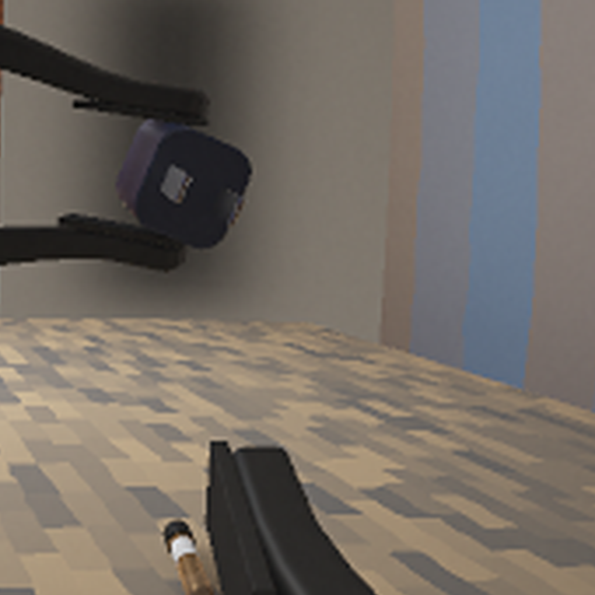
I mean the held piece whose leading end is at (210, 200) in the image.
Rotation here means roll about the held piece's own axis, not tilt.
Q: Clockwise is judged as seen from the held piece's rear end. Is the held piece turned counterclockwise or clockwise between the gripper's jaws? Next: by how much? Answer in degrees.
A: 15 degrees counterclockwise
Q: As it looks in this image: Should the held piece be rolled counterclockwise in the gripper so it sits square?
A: yes
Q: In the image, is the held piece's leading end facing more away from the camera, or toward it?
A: toward
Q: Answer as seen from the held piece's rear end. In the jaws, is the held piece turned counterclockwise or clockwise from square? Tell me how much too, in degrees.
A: 15 degrees counterclockwise
